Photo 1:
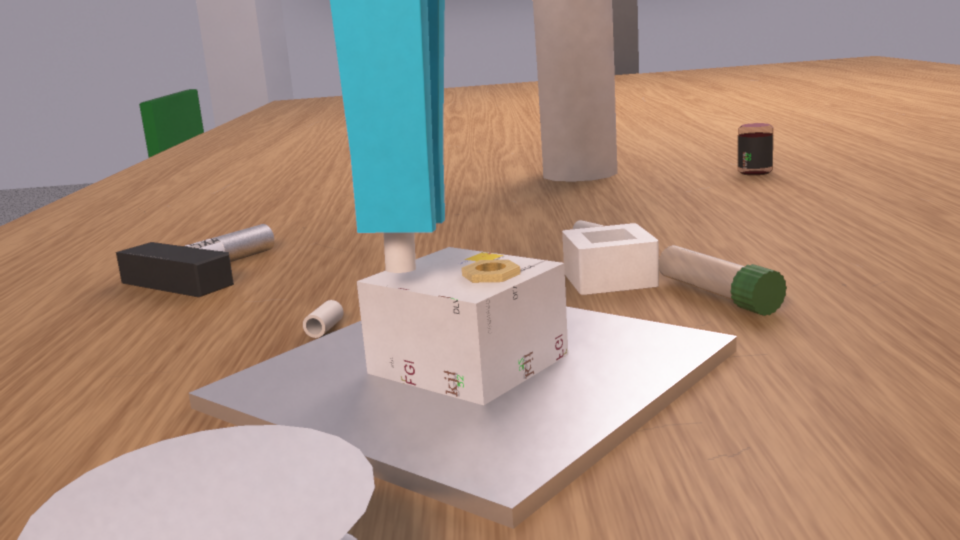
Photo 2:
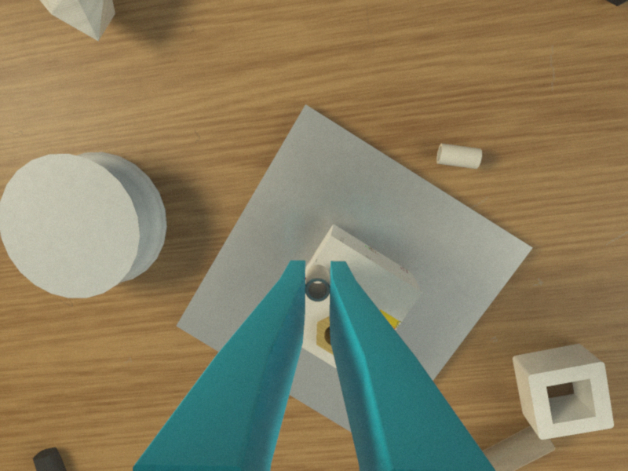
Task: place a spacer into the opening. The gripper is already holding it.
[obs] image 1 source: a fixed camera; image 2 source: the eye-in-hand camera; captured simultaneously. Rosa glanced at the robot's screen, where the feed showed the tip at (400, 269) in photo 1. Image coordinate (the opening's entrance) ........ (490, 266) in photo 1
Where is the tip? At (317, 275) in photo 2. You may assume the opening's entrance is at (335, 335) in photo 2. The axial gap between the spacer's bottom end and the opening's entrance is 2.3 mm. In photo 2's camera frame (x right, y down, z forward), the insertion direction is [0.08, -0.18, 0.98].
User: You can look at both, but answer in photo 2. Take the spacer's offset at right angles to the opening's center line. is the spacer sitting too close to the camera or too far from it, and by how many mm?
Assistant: too close to the camera, 25.3 mm
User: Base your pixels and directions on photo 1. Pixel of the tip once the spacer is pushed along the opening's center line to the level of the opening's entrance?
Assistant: (401, 276)
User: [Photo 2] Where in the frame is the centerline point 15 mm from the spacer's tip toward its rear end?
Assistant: (317, 287)
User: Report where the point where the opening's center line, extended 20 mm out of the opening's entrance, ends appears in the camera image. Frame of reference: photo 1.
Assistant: (486, 203)
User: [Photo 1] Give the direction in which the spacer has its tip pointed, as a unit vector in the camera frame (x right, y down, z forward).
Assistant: [0.03, 0.97, 0.22]
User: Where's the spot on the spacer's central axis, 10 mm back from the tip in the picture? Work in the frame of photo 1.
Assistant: (399, 236)
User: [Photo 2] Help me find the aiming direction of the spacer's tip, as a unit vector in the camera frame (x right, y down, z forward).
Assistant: [0.01, -0.21, 0.98]
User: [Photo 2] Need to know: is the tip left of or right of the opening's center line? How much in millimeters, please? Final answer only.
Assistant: Left, 10.6 mm
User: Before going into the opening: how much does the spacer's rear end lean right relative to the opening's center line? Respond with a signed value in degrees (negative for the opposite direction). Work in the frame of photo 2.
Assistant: 4
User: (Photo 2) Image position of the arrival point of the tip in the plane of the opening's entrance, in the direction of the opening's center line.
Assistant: (318, 274)
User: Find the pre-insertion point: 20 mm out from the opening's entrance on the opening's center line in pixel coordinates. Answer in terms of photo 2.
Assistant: (333, 357)
